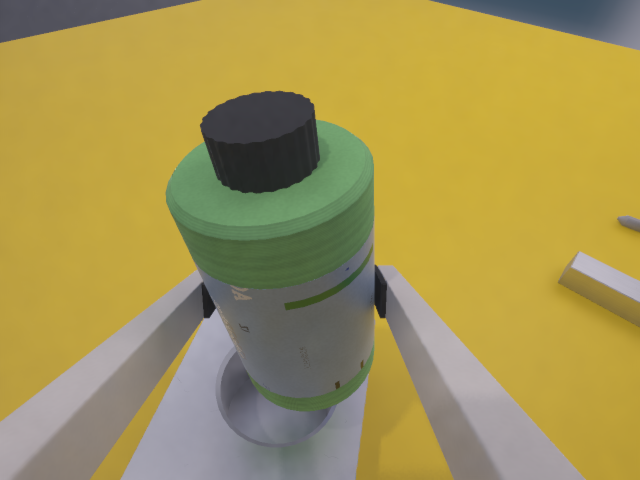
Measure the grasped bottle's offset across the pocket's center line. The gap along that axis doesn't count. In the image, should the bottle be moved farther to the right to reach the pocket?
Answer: No
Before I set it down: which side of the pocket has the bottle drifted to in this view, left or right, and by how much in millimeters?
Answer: Right, 12.0 millimeters
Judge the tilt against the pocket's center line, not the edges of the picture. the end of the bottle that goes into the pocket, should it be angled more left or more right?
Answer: left
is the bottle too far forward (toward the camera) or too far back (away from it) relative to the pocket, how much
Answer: too far forward, 2.8 mm
